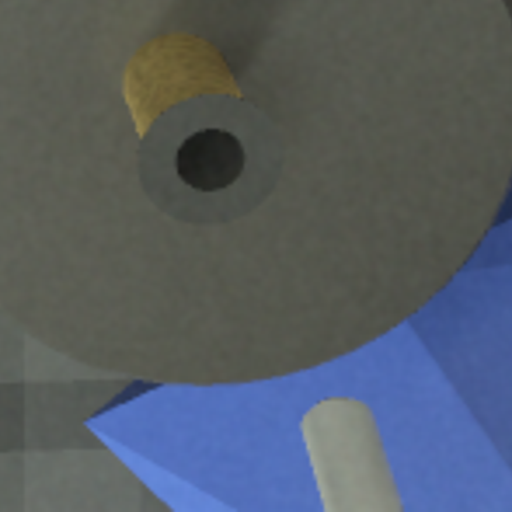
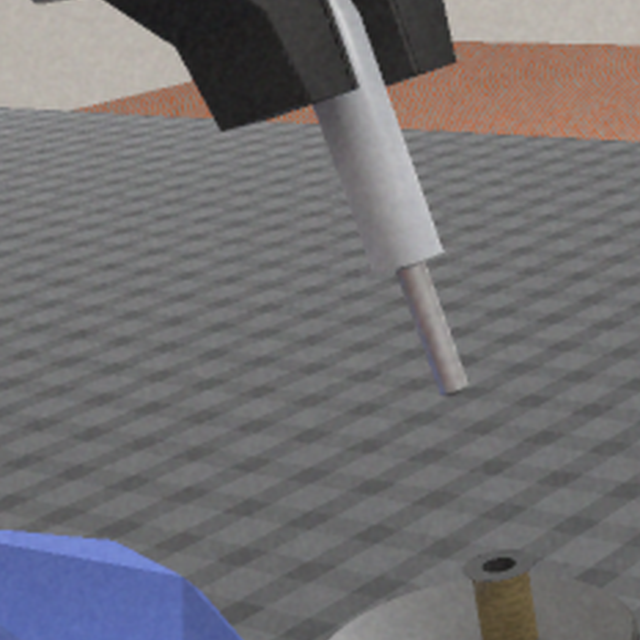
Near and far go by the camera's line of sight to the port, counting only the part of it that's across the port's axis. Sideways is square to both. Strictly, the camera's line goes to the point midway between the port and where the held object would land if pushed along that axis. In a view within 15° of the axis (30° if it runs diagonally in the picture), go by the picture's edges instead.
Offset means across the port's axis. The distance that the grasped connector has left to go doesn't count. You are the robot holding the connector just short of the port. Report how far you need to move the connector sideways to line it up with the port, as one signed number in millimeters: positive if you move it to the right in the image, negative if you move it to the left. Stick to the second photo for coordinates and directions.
+2.0 mm
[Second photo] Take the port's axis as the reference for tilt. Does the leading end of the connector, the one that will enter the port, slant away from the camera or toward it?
toward
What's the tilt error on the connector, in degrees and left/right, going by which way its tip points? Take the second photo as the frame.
10.3° right
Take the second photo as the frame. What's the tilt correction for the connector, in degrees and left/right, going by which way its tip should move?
10.3° left
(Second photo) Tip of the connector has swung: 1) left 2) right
2
